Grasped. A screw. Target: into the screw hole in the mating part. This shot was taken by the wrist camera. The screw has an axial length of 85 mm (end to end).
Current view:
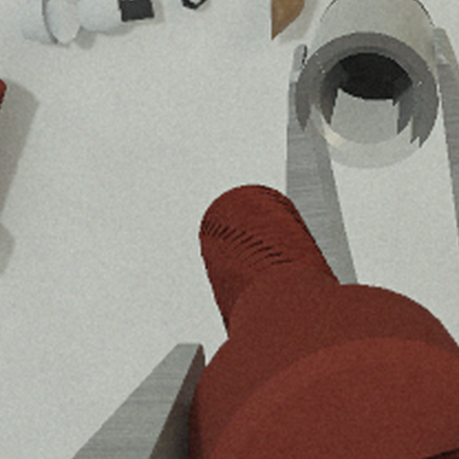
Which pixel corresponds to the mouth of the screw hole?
(366, 101)

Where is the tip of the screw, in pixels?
(249, 231)

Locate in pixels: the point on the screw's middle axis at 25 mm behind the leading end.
(273, 284)

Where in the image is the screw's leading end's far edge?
(239, 274)

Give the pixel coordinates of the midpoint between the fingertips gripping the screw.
(352, 389)

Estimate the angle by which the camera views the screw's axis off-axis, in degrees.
23

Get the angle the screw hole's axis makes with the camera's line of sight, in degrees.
18

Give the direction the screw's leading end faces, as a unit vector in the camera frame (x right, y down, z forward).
[-0.30, -0.23, 0.92]

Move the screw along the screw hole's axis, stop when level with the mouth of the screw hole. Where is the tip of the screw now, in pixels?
(271, 169)

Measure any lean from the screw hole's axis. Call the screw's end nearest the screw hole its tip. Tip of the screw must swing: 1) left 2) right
2

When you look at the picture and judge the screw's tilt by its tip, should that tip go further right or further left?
The tip should go further right.

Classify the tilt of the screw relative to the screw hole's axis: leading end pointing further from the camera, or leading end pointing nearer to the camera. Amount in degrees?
8° further

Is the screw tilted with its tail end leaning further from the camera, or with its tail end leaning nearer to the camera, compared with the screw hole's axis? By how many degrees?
8° nearer

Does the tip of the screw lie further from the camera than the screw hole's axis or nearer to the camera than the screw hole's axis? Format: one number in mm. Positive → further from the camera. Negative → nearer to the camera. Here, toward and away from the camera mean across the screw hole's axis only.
20.7

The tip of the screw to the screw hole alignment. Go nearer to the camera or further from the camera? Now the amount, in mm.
20.7 mm nearer
